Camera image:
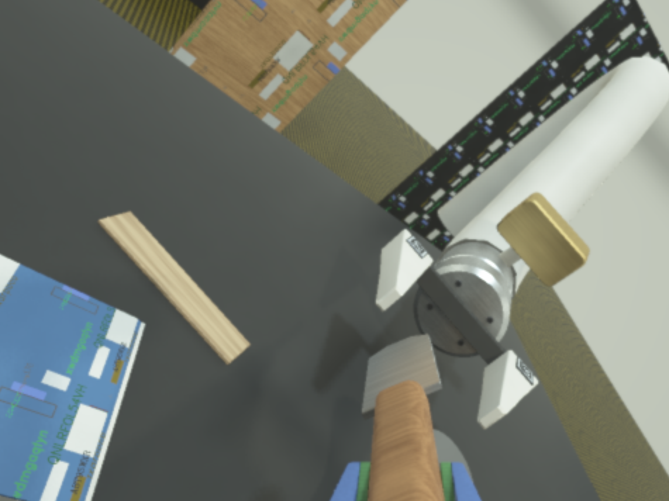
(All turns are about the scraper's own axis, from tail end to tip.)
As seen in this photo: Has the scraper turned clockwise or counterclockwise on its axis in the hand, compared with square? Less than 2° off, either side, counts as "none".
counterclockwise
